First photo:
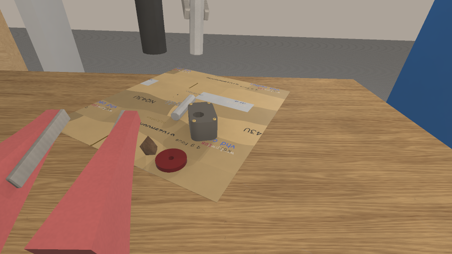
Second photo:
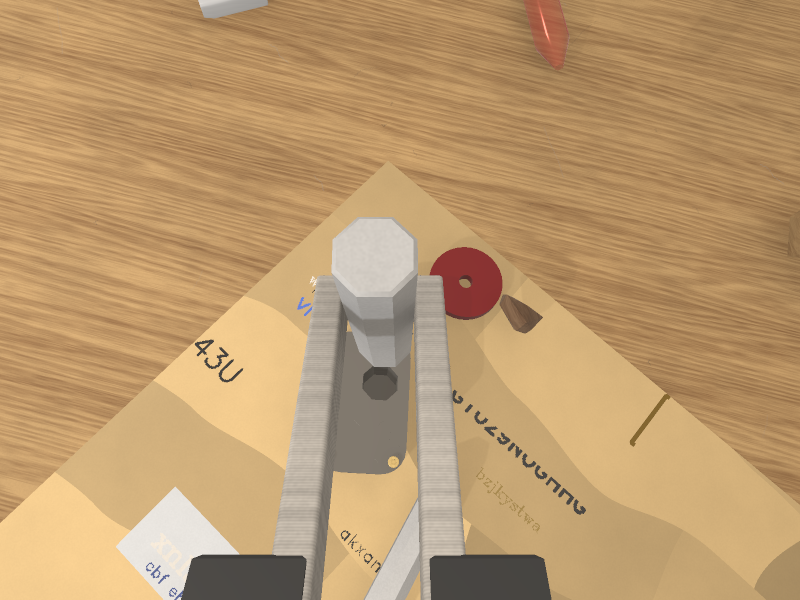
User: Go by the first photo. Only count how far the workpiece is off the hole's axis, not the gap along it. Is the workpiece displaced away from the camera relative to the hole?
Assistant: Yes
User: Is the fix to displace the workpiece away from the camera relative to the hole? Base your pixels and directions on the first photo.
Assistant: No
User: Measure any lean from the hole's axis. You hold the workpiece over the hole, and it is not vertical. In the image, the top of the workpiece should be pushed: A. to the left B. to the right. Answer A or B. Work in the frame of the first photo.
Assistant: A
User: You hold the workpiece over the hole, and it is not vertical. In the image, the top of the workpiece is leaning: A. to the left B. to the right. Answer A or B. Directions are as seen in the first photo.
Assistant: B
